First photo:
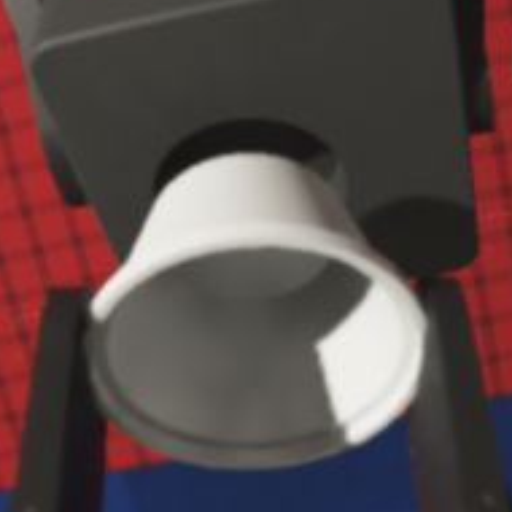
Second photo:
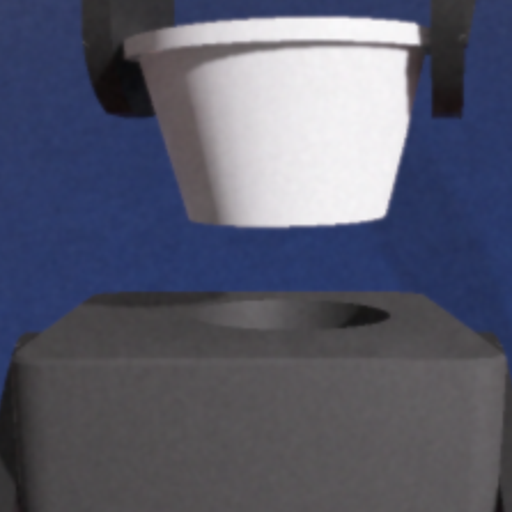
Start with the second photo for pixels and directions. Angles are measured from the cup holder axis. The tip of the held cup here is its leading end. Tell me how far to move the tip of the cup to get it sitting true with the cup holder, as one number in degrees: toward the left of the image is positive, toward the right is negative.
2°

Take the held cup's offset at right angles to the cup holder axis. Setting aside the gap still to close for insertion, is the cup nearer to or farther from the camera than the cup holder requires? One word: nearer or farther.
nearer

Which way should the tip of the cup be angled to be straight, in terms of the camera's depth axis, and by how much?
Toward the camera, 3°

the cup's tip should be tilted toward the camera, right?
yes
